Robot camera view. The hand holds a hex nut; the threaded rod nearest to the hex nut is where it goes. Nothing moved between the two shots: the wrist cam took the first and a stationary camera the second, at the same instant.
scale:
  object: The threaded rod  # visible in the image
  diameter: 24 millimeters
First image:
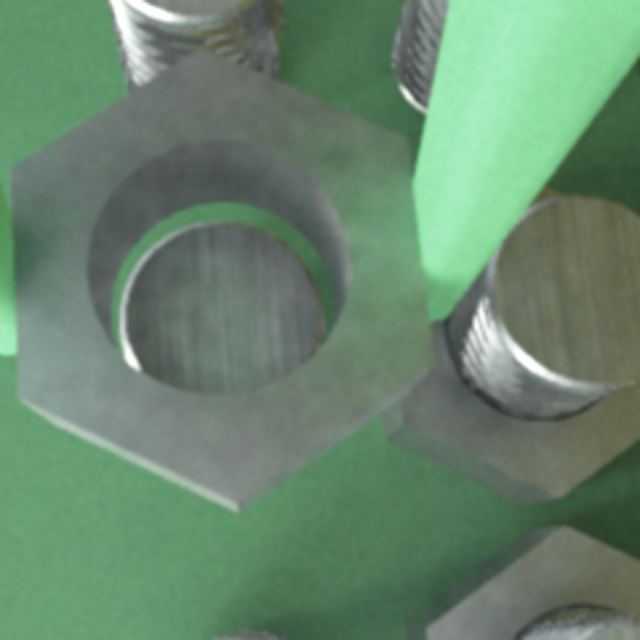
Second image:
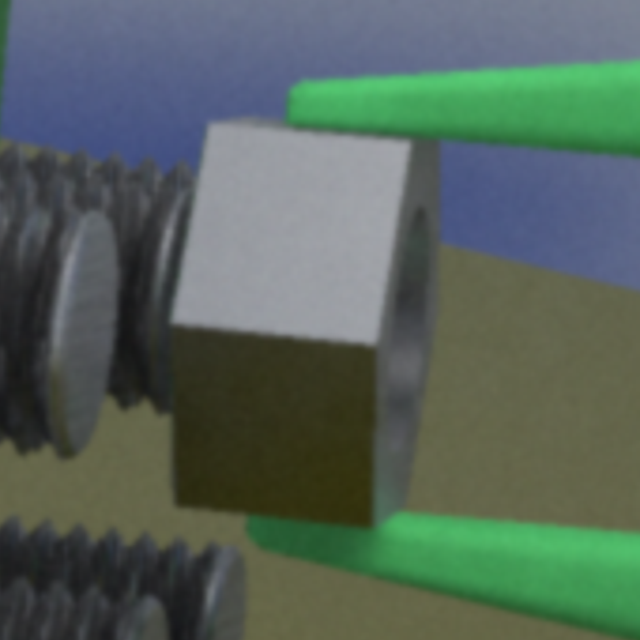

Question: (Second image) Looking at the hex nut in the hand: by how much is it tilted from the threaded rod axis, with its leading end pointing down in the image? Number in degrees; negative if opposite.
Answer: 1
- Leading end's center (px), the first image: (223, 309)
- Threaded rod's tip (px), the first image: (221, 316)
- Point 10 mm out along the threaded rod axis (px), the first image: (220, 296)
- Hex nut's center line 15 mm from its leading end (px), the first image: (220, 277)
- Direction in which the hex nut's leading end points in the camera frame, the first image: [-0.01, 0.25, 0.97]
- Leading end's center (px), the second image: (209, 308)
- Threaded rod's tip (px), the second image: (186, 303)
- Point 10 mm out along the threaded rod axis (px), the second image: (283, 314)
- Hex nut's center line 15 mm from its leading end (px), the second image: (355, 323)
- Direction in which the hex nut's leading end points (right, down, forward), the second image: [-0.96, -0.10, 0.25]
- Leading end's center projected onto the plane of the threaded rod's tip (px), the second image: (186, 305)
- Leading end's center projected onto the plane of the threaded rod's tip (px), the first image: (223, 314)
